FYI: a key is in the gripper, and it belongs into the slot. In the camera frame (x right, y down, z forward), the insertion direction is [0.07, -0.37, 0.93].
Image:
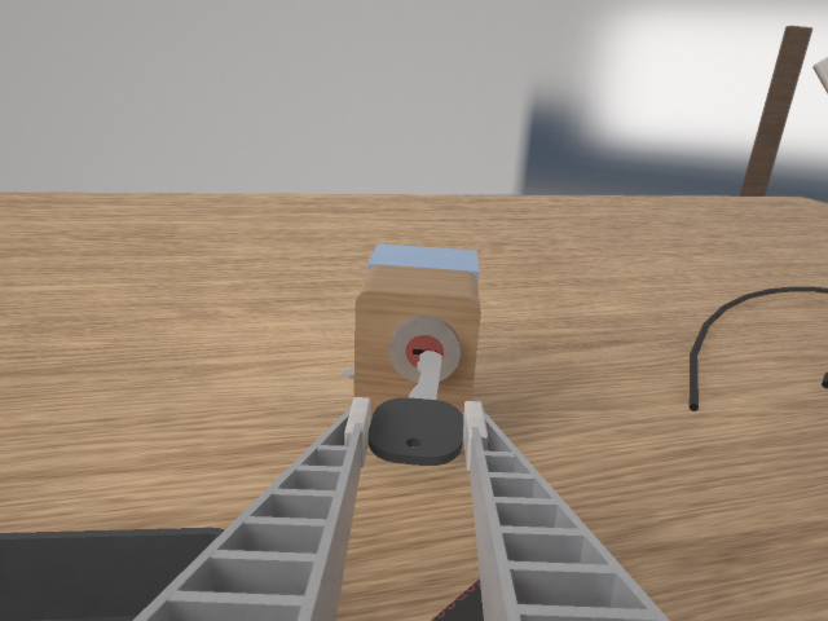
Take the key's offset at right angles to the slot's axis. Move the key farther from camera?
Yes
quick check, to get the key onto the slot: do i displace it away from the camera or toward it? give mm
away from the camera, 7 mm
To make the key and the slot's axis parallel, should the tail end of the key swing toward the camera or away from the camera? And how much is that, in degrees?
Toward, 3.5 degrees
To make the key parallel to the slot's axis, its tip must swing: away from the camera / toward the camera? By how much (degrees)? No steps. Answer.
Away, 3.5 degrees
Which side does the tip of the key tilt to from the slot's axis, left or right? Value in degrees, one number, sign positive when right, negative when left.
2.3
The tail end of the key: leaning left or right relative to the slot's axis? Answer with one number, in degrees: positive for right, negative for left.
-2.3
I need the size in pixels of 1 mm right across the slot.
2.6
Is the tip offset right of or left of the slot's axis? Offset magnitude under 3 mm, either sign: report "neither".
neither
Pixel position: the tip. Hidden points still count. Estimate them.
(430, 353)
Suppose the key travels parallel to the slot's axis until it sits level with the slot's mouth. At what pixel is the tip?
(431, 336)
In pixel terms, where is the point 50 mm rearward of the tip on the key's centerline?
(414, 444)
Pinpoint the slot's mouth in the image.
(424, 352)
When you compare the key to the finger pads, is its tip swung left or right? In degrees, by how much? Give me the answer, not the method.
Right, 5.1 degrees
